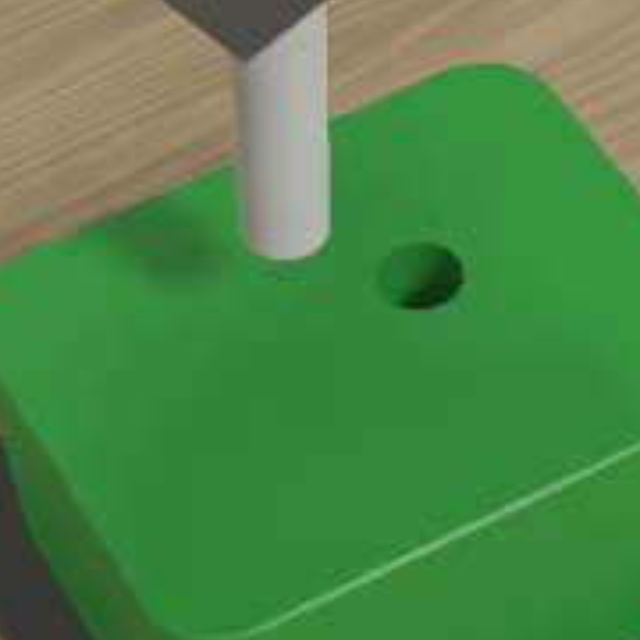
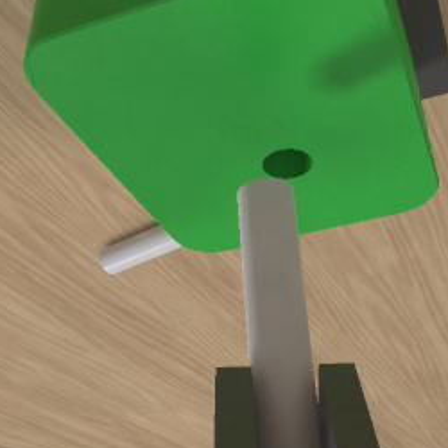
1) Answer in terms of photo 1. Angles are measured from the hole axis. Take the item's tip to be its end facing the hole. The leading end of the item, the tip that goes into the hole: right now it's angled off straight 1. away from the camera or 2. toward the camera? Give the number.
2
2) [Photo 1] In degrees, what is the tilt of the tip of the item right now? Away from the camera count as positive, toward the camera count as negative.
-2°
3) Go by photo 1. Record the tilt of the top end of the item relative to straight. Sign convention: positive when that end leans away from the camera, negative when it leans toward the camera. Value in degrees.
2°
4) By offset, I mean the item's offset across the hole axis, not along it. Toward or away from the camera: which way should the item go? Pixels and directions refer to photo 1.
Away from the camera
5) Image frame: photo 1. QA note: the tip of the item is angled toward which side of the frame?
Left
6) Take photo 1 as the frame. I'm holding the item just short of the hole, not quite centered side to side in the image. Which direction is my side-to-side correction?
Rightward.
